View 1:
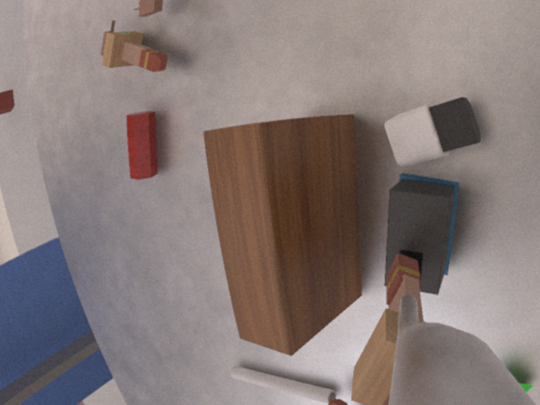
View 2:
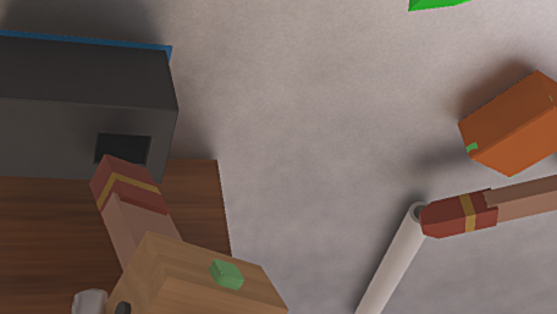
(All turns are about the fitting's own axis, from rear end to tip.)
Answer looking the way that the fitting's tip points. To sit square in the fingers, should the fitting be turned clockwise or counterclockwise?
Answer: Counterclockwise
